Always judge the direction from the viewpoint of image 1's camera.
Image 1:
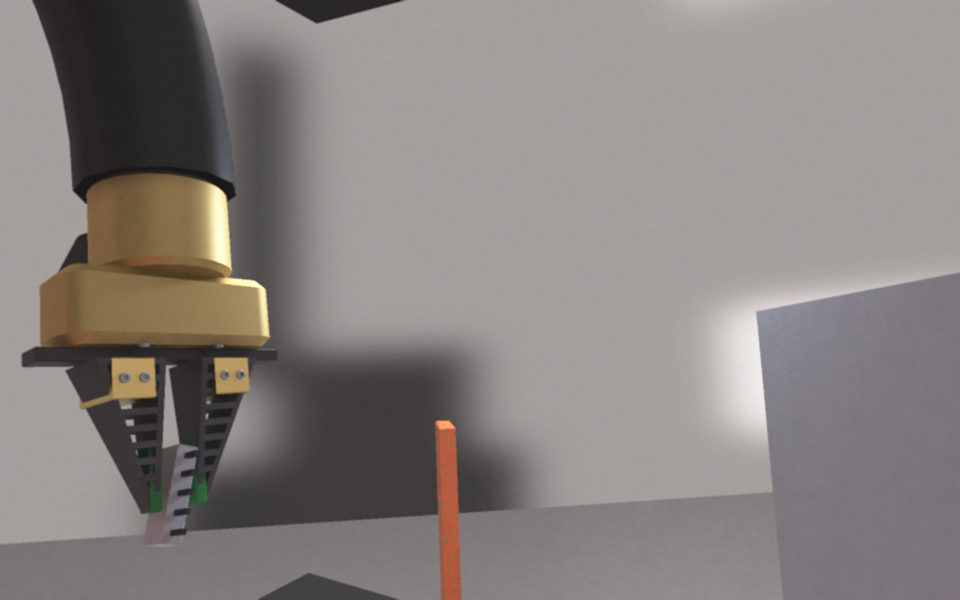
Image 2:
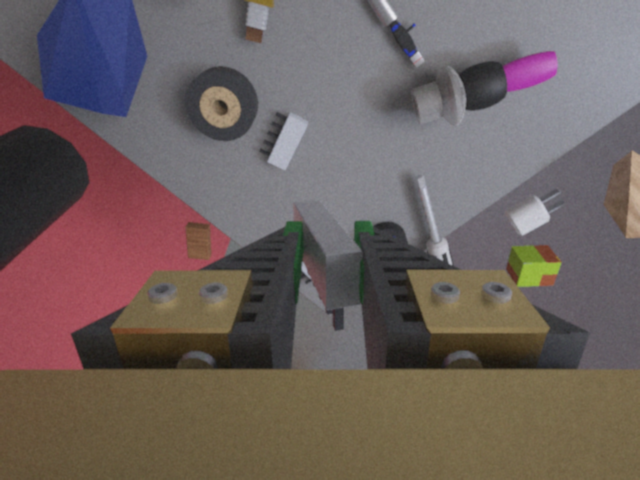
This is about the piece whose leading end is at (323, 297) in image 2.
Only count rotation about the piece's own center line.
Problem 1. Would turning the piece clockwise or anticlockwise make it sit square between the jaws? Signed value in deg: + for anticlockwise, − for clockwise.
15
